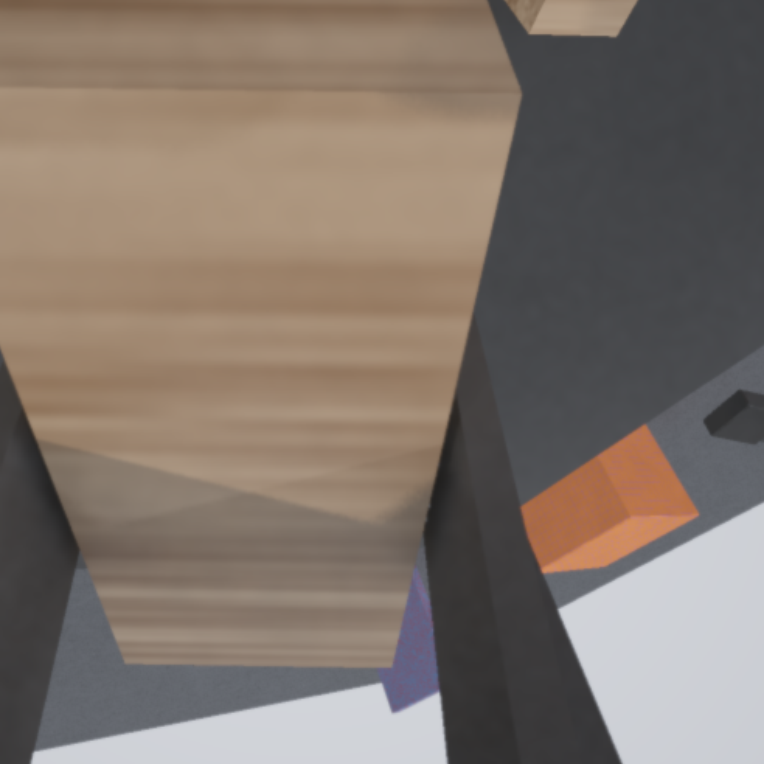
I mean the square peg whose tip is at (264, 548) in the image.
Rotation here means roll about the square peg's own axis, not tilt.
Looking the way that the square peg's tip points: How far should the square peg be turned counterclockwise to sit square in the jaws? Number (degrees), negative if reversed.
0

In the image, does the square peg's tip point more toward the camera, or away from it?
Away
